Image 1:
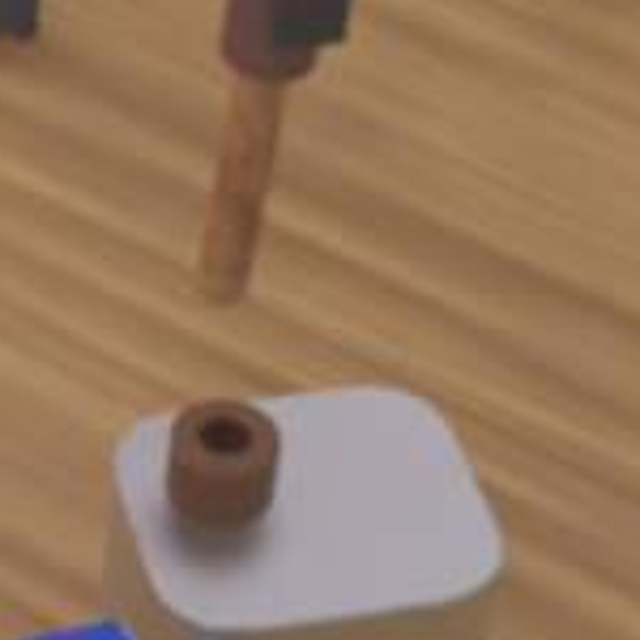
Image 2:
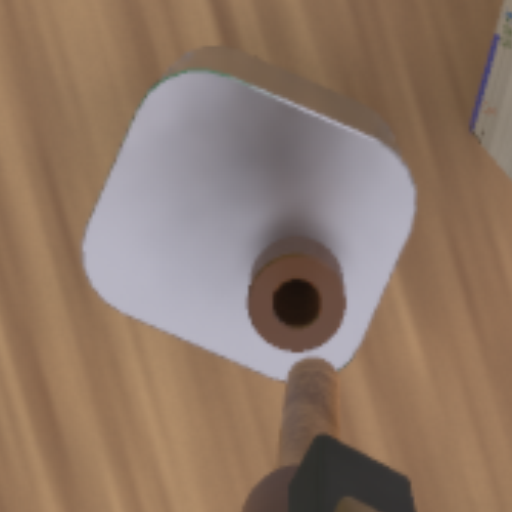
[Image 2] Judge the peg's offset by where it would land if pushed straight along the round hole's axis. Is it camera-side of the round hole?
No.
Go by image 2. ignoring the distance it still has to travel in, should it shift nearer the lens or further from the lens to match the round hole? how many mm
nearer the lens, 2 mm
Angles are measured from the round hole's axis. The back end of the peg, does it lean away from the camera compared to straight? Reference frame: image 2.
No
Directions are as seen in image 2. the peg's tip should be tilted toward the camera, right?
yes
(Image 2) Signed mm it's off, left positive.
-2 mm
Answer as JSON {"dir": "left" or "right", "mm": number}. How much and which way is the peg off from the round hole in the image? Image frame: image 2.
{"dir": "right", "mm": 2}
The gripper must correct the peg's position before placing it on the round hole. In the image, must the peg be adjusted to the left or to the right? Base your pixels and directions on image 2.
To the left
